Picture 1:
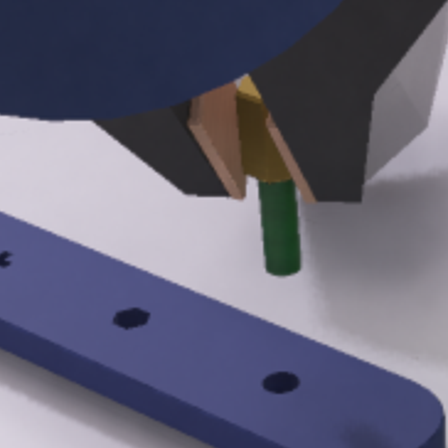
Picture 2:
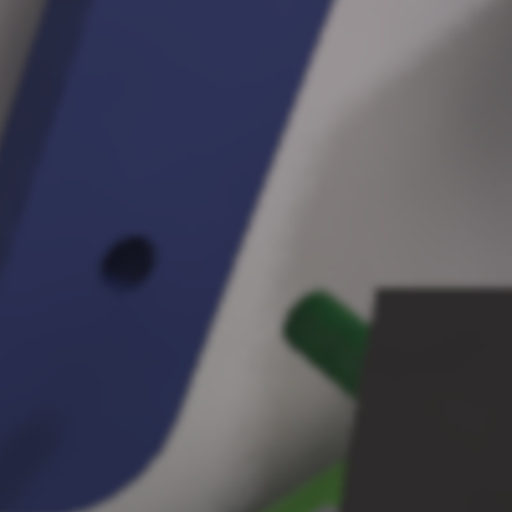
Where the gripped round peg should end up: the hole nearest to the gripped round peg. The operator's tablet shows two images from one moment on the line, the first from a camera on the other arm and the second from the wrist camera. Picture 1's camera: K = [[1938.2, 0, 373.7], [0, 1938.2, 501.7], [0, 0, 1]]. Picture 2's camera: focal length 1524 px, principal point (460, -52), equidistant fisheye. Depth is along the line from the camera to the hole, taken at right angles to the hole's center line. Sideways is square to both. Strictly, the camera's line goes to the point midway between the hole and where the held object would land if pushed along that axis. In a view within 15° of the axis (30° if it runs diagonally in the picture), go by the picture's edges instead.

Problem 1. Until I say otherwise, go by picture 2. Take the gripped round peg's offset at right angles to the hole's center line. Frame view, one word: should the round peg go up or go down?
down
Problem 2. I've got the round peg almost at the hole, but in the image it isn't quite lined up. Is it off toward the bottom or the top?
top
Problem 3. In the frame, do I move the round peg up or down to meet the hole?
down
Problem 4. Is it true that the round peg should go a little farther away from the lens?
No
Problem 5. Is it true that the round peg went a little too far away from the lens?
Yes
